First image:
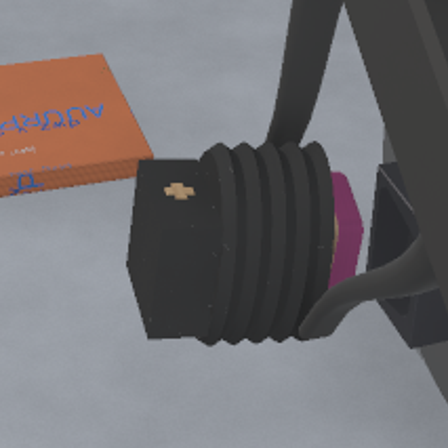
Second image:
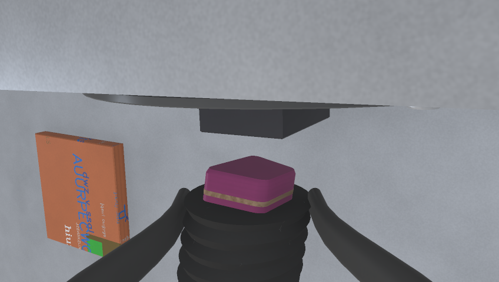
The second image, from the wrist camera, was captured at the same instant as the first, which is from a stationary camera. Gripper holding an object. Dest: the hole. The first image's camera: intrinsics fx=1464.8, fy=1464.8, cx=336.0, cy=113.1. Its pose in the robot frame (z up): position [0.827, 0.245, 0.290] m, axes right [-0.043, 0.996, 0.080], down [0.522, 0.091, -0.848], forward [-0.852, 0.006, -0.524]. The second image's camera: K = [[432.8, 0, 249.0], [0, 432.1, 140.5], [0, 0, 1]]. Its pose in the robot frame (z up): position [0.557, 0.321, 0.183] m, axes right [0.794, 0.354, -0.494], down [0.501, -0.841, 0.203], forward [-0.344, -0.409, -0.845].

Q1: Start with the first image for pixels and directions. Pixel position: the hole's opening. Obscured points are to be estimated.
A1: (393, 257)

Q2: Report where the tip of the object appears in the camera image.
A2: (345, 241)

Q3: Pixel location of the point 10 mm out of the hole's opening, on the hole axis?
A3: (359, 263)

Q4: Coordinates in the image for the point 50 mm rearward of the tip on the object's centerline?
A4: (161, 247)

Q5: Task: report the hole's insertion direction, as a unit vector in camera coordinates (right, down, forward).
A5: [0.91, -0.15, 0.38]

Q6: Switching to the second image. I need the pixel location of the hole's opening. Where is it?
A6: (269, 124)

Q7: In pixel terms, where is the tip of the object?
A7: (256, 167)

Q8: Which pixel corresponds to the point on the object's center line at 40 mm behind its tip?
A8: (242, 272)

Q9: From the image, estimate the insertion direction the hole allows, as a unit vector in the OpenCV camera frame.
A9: [-0.03, -0.98, -0.22]

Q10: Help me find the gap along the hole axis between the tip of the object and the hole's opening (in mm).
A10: 14.1 mm

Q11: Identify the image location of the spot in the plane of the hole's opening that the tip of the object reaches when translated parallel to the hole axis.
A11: (255, 127)

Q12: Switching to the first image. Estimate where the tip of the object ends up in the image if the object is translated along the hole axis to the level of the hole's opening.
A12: (393, 232)

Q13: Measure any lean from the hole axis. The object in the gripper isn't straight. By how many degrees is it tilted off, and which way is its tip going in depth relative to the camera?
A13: 2°, tip toward the camera

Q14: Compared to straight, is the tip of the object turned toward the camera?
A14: Yes

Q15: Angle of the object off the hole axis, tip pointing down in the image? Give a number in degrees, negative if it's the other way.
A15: 9

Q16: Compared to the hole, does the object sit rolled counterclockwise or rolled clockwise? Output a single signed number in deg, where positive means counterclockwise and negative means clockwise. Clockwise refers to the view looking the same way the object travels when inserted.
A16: 1

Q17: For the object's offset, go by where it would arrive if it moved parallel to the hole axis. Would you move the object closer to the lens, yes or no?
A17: No

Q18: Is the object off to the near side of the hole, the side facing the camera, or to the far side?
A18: near

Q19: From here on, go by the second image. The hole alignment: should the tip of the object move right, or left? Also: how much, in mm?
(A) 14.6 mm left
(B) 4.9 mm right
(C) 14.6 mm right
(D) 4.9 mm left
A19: B

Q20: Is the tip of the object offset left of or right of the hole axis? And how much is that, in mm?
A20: left, 4.9 mm
